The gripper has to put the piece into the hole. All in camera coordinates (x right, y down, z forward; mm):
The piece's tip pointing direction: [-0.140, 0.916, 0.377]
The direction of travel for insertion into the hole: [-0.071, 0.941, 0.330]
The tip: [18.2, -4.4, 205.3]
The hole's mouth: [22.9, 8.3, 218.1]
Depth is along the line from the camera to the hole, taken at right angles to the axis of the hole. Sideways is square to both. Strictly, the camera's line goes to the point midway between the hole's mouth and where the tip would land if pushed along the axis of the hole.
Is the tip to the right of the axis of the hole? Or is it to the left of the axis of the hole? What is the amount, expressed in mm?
Left, 4.7 mm

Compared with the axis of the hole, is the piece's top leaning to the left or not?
No

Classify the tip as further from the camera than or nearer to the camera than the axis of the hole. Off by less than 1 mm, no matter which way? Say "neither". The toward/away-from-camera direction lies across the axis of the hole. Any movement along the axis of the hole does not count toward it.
Nearer

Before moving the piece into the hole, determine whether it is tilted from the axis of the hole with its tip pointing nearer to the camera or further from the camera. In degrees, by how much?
Further, 2°
